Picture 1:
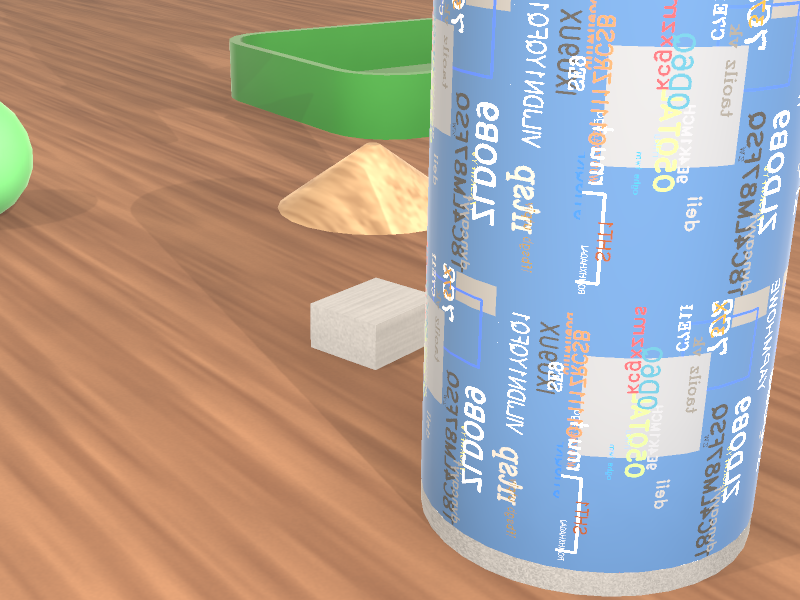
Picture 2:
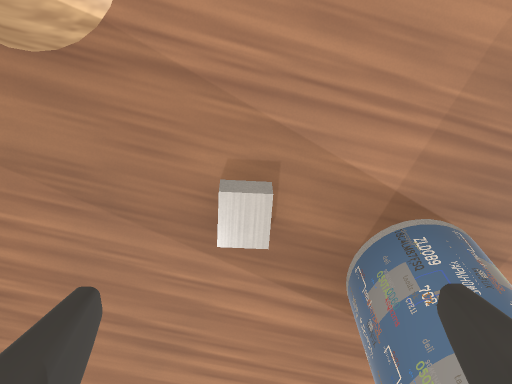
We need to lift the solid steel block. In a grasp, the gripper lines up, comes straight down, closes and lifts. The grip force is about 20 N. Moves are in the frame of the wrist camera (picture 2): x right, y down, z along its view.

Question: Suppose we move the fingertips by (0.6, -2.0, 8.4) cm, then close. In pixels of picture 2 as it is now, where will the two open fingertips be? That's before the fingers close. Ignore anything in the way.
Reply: (182, 204) and (372, 203)

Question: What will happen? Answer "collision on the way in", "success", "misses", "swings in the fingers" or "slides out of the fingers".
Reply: misses

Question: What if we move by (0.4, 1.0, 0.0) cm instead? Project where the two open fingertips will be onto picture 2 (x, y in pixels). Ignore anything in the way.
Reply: (119, 342) and (456, 338)

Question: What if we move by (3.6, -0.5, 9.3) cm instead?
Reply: (258, 238) and (439, 237)
